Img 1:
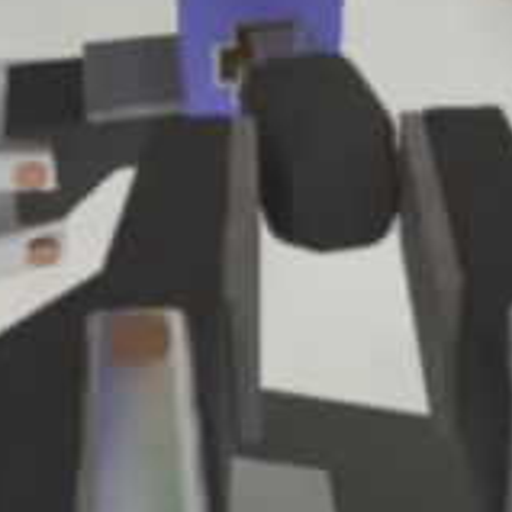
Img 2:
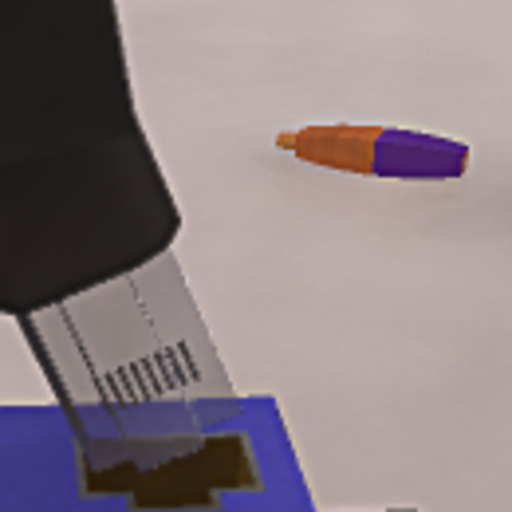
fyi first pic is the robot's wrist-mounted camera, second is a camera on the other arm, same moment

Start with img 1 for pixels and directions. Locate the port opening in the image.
(264, 62)

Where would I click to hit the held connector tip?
(282, 73)

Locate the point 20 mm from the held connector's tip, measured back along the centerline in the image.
(310, 132)

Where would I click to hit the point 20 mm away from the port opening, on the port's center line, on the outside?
(287, 180)

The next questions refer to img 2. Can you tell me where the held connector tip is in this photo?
(163, 423)

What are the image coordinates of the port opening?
(166, 464)

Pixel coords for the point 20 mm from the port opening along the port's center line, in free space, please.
(167, 210)

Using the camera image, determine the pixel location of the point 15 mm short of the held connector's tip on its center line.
(82, 253)

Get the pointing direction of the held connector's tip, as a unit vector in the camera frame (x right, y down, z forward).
[0.43, 0.82, 0.37]

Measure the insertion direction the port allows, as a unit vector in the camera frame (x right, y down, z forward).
[0.06, 0.90, 0.43]

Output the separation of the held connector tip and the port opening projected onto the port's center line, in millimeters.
2

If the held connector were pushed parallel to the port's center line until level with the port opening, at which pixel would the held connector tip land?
(163, 450)

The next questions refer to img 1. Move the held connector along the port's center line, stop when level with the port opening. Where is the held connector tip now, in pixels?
(279, 60)

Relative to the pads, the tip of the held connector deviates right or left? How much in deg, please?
8 degrees left

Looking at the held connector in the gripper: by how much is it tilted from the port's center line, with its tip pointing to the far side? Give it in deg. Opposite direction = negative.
22

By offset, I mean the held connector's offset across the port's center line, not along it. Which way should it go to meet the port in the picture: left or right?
Left

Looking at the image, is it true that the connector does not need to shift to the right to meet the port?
Yes

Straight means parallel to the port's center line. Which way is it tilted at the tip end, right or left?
left

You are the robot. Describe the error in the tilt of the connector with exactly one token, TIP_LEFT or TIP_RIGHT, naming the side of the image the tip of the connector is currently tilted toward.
TIP_LEFT
